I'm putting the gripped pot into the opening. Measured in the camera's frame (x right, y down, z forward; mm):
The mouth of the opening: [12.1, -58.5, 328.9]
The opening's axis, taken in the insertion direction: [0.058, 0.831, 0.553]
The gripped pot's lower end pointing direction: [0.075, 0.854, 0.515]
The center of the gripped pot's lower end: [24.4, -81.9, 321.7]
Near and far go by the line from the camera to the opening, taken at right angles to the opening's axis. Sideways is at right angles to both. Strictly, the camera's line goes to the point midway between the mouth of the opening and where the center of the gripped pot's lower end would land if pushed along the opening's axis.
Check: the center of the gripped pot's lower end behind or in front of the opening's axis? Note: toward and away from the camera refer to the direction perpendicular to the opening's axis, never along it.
behind
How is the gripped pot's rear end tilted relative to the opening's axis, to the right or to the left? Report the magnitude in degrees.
left, 1°
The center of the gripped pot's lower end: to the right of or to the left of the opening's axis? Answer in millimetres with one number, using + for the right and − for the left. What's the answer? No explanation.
13.4
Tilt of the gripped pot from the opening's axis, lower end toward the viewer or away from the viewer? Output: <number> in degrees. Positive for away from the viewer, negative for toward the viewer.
-2
